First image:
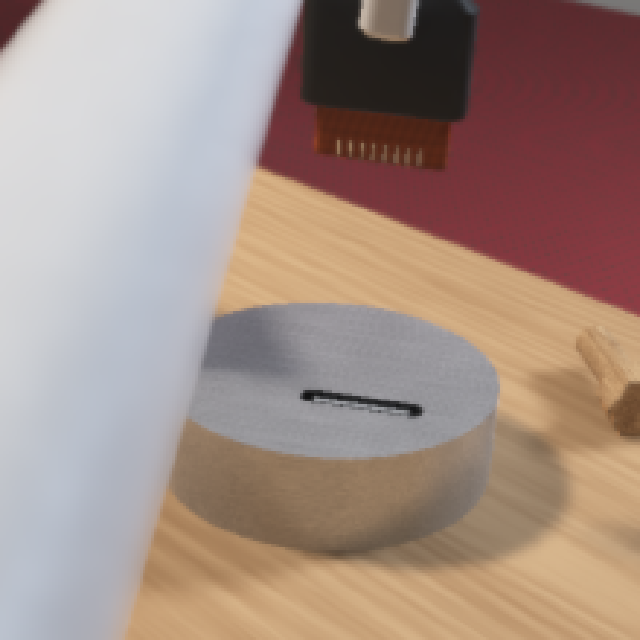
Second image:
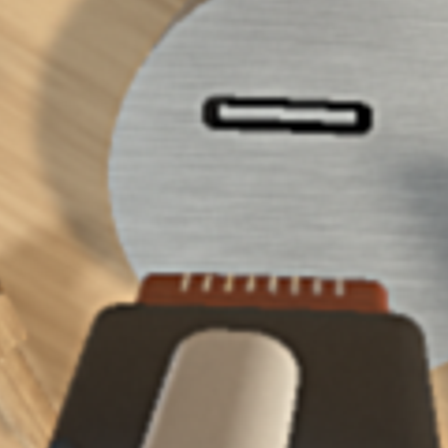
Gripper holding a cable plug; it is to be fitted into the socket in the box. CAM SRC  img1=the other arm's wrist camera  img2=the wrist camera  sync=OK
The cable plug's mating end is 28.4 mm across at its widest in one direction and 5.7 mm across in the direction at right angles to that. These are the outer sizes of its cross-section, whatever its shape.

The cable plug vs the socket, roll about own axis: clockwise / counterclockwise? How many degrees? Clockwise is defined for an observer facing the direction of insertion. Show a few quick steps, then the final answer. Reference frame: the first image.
Across its leading end, its midline runs from (315, 150) to (446, 168)
Matched to the socket, that would run from (315, 150) to (446, 168)
So it's rolled about 0°
Answer: 0°
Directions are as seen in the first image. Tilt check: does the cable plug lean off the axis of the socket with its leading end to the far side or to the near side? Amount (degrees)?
0°
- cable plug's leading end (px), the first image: (380, 159)
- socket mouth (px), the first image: (361, 403)
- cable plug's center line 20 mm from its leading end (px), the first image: (387, 64)
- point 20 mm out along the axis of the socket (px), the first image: (367, 325)
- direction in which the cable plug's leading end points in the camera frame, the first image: [-0.09, 0.90, 0.43]
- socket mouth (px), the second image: (287, 115)
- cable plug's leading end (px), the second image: (263, 295)
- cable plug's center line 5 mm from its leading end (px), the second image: (260, 319)
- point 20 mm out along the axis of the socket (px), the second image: (281, 162)
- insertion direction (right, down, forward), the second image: [-0.07, -0.58, 0.81]
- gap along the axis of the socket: 58.7 mm
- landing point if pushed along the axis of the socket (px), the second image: (285, 116)
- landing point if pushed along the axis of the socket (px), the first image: (362, 403)
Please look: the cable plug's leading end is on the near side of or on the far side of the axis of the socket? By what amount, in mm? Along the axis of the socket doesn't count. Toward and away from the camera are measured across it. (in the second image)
far side, 0.1 mm
